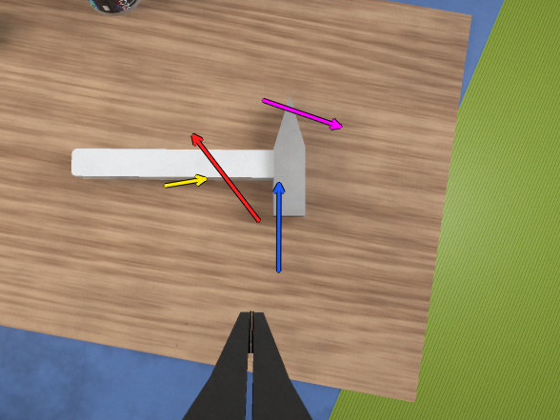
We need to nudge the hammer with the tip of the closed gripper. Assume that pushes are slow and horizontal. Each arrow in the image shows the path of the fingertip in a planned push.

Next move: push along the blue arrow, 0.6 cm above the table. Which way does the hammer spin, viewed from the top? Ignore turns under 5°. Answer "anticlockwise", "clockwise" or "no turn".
no turn
